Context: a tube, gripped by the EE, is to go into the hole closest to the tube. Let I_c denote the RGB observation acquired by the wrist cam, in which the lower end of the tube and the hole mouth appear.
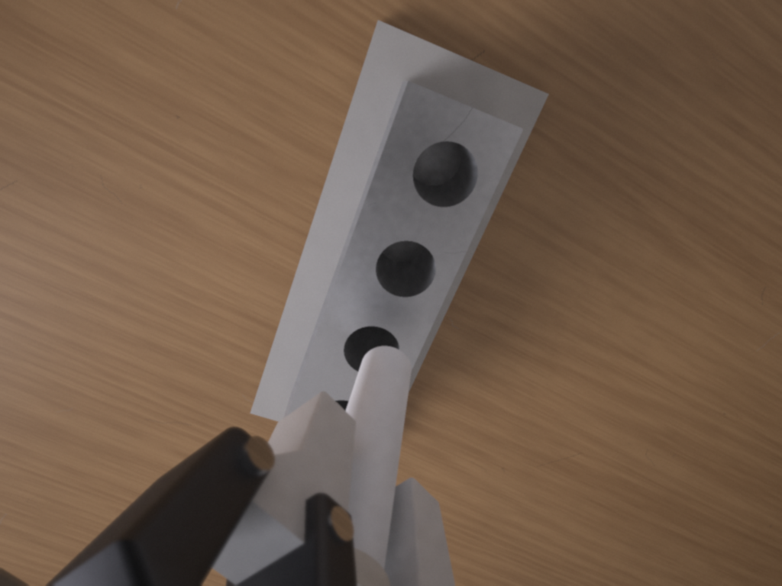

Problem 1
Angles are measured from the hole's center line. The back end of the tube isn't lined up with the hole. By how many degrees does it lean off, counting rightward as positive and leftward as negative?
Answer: -7°
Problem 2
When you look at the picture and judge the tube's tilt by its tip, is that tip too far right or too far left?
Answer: The tip is too far right.
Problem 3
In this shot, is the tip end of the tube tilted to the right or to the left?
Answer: It's tilted to the right.
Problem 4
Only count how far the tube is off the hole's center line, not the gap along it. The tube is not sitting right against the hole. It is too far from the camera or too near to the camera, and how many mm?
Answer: Too near to the camera, by 4.1 mm.
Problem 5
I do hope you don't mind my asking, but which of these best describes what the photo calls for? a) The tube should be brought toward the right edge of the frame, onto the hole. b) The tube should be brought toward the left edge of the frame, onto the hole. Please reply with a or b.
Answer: b
